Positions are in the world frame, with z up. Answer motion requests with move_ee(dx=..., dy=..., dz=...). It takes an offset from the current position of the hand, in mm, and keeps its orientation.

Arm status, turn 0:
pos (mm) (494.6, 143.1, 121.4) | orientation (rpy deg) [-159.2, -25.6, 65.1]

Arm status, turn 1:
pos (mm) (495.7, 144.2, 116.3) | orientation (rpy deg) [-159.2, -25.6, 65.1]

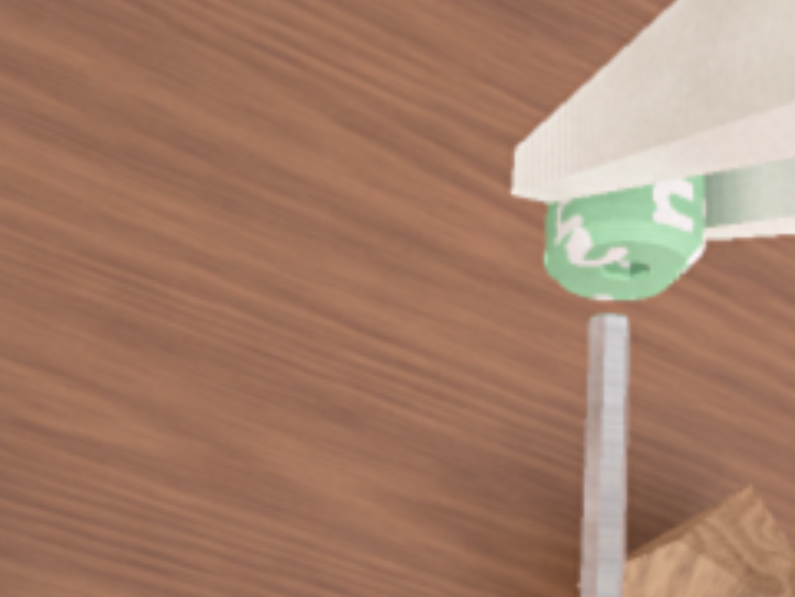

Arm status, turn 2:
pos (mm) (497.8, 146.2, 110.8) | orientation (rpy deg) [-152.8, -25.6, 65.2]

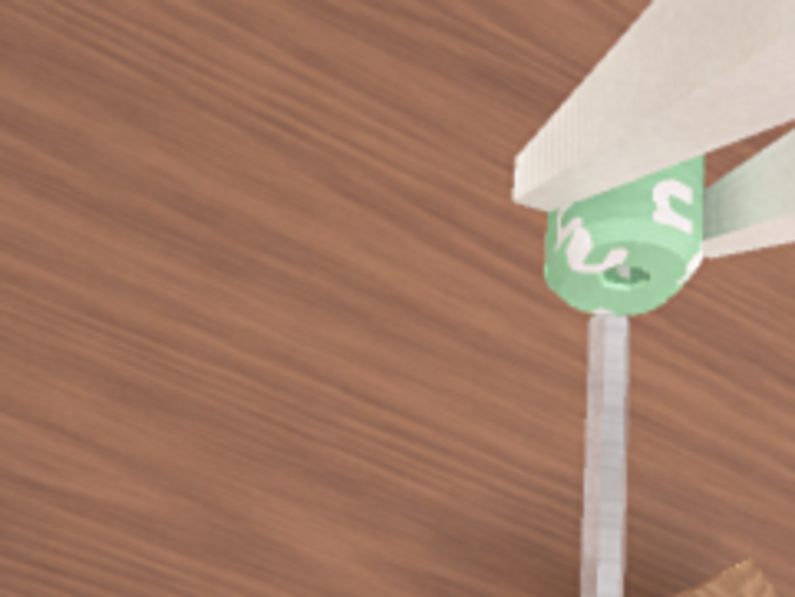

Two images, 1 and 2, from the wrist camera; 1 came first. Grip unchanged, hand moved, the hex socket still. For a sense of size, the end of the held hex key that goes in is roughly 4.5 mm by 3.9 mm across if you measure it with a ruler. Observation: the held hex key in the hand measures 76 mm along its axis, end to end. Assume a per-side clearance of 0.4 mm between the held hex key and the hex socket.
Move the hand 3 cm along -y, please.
move_ee(dx=0.0, dy=-30.0, dz=0.0)
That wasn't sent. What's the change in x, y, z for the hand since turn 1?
(2.1, 2.0, -5.5)
